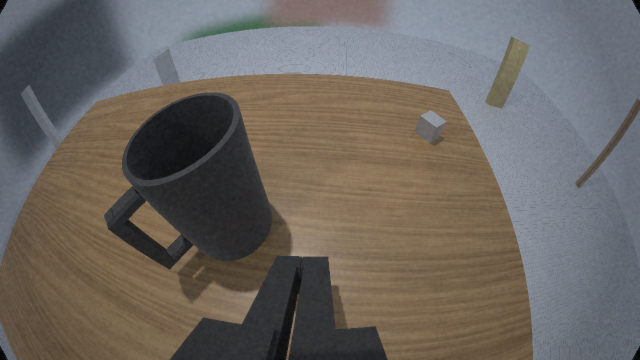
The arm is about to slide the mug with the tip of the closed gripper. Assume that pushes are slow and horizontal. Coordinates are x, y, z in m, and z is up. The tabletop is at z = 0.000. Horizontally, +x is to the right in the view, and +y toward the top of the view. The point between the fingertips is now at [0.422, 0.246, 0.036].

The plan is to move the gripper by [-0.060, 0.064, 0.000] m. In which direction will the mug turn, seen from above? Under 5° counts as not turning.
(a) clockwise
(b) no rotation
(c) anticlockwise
c

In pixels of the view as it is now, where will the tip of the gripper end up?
[228, 180]
